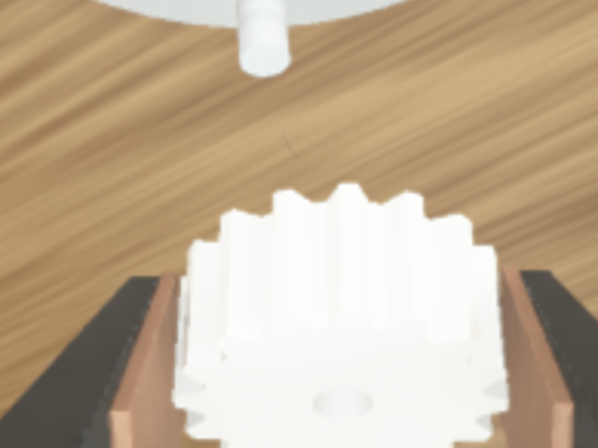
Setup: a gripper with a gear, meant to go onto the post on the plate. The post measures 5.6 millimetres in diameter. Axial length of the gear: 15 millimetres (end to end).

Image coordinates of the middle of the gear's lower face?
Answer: (340, 284)

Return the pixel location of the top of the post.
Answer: (264, 60)

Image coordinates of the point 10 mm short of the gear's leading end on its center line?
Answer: (342, 361)

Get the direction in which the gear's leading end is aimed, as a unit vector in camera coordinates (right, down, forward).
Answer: [-0.03, -0.80, 0.59]

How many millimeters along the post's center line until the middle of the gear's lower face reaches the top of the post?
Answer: 22.8 mm

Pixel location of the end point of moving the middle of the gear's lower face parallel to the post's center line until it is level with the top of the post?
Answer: (322, 122)

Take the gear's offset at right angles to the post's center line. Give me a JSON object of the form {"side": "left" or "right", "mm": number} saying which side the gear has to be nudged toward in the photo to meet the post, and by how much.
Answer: {"side": "left", "mm": 5.9}

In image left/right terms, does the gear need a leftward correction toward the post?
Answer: Yes

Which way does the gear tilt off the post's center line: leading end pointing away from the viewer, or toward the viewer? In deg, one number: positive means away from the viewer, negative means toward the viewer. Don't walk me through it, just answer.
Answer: 4

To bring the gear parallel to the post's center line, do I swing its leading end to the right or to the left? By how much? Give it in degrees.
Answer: 5° left

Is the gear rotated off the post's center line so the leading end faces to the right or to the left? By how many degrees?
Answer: 5° right

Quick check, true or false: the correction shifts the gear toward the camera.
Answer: True

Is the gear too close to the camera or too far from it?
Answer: Too far
